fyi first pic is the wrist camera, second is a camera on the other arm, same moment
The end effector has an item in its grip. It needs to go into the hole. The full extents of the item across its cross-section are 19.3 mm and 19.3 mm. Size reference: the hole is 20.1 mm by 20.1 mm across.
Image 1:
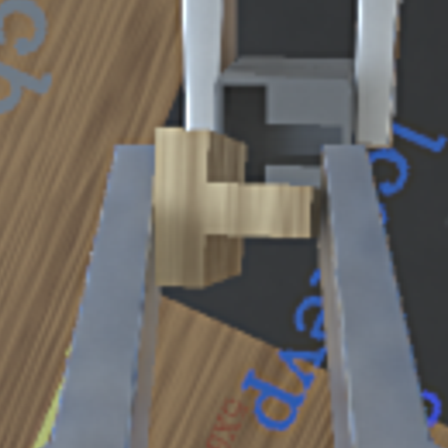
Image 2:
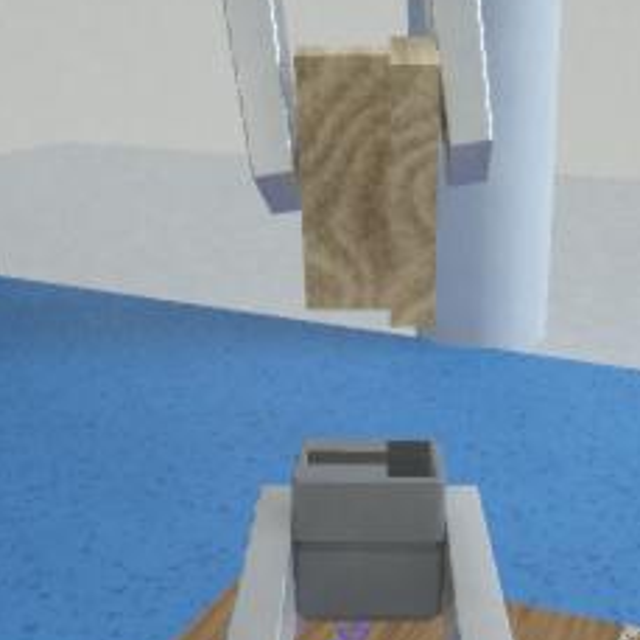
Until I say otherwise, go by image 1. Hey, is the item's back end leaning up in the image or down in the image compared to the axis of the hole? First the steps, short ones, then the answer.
Tip at (264, 209)
30 mm back along its center line: (237, 209)
If it were straight, that would be at (233, 268)
The difference has a component of 57.6 px up in the image
At about 7.61 px/mm, that's 57.6 / 7.61 = 7.6 mm
Its back end leans asin(7.6 / 30) = 15° that way, so its tip points down in the image
Final answer: up
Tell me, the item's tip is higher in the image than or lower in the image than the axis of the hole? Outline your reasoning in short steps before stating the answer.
Tip at (264, 209), hole at (282, 144)
Gap along the axis ≈ 23.7 mm
Pushed straight in, it lands at (283, 174)
Its miss has a component of 29.6 px down in the image
Scale that way ≈ 5.83 px/mm
Offset = 29.6 / 5.83 = 5.1 mm
Final answer: lower
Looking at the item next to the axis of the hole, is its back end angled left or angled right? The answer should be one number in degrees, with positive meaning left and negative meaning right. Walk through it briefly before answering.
Tip at (264, 209)
30 mm back along its center line: (237, 209)
If it were straight, that would be at (233, 268)
The difference has a component of 2.7 px right
At about 7.82 px/mm, that's 2.7 / 7.82 = 0.3 mm
Its back end leans asin(0.3 / 30) = 1° that way, so its tip points left
Final answer: -1
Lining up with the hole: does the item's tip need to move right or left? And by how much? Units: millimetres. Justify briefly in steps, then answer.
Tip at (264, 209), hole at (282, 144)
Gap along the axis ≈ 23.7 mm
Pushed straight in, it lands at (283, 174)
Its miss has a component of 0.8 px right
Scale that way ≈ 5.93 px/mm
Offset = 0.8 / 5.93 = 0.1 mm
Final answer: left, 0.1 mm
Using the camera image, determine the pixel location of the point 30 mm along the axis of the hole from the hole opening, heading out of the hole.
(258, 186)
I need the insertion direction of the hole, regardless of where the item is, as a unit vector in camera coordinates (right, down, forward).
[0.15, -0.25, 0.96]
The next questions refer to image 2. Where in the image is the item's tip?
(369, 301)
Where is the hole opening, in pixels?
(369, 457)
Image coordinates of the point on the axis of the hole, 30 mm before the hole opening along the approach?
(370, 263)
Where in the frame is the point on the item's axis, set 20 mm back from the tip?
(367, 170)
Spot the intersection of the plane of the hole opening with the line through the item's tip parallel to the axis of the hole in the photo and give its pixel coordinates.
(368, 448)
